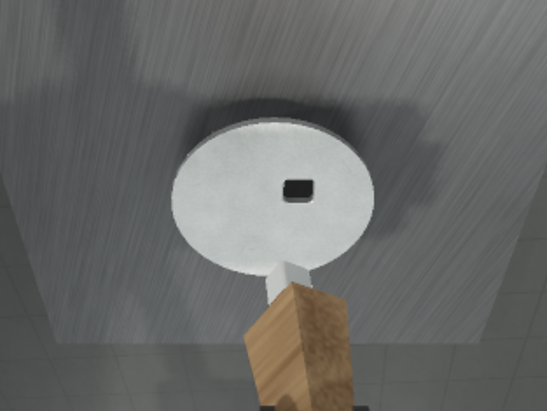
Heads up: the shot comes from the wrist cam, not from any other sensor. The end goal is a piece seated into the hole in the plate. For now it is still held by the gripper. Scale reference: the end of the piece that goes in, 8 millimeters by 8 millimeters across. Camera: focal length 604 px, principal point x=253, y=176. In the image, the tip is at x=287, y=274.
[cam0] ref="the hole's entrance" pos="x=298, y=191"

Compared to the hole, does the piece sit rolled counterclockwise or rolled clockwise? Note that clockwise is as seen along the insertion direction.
Clockwise
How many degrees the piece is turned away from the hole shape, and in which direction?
30.4° clockwise
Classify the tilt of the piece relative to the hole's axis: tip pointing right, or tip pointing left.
Left
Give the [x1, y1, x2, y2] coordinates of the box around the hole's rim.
[282, 179, 314, 203]
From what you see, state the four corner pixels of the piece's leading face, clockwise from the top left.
x=281, y=258, x=310, y=269, x=292, y=289, x=263, y=280
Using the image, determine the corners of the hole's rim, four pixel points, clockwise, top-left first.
x=283, y=179, x=314, y=179, x=312, y=203, x=282, y=203
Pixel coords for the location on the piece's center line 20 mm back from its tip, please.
x=298, y=347
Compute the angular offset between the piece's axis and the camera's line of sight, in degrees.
48.7
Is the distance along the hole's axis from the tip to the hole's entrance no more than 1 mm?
No
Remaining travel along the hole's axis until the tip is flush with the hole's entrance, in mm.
29.7 mm
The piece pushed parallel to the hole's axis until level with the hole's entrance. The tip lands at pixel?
x=282, y=192
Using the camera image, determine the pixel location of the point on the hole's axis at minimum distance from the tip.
x=306, y=274
